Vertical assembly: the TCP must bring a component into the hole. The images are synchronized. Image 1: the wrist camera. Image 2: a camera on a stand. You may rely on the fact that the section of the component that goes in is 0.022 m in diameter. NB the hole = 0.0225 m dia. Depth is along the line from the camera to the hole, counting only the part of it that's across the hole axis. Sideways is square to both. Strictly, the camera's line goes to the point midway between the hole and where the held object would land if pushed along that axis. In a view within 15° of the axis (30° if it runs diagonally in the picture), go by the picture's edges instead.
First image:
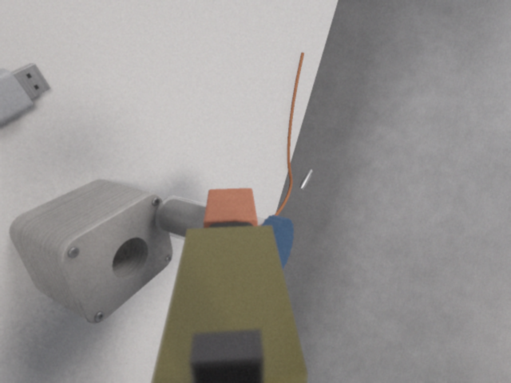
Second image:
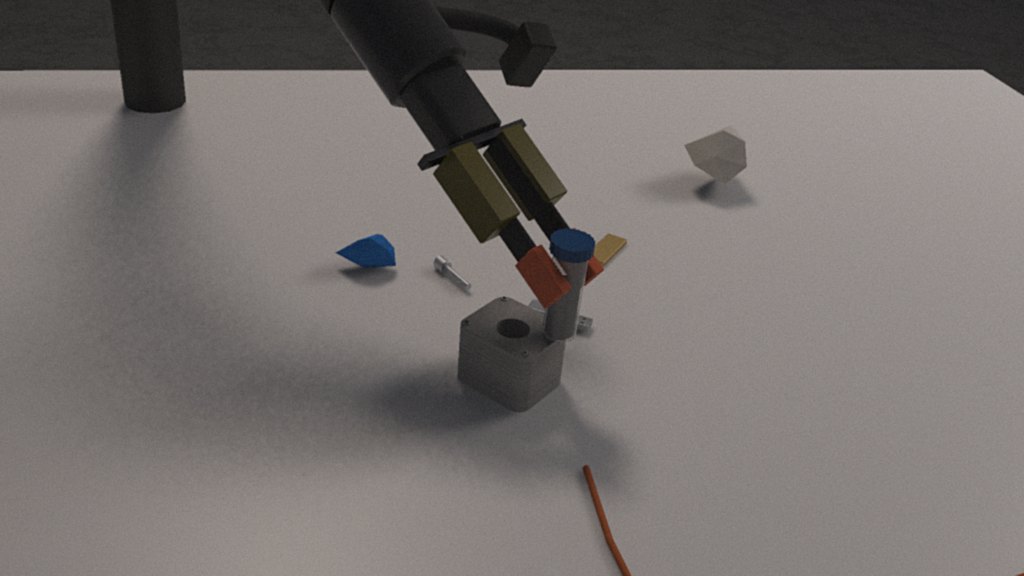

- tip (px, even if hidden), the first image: (168, 214)
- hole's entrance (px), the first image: (131, 258)
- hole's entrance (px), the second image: (513, 328)
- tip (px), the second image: (558, 333)
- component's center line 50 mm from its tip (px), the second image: (568, 267)
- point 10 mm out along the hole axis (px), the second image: (514, 315)
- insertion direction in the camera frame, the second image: [-0.08, 0.84, 0.54]
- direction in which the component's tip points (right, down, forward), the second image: [-0.10, 0.83, 0.55]
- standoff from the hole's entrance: 3.3 mm
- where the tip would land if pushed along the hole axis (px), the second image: (558, 337)
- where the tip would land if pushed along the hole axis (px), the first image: (164, 213)

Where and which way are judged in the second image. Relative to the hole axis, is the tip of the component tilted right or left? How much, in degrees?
left, 1°

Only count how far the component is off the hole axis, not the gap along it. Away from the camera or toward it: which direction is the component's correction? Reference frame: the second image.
Away from the camera.

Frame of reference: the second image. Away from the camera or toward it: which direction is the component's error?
Toward the camera.

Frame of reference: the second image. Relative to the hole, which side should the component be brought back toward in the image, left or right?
Left

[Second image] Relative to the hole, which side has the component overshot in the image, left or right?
Right
